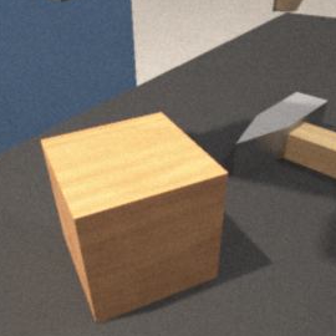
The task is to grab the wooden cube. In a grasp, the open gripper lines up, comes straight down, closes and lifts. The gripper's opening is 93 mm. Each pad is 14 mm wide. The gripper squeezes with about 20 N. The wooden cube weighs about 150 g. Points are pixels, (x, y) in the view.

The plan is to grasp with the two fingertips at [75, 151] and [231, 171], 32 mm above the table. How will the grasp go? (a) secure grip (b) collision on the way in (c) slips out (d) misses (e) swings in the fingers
c
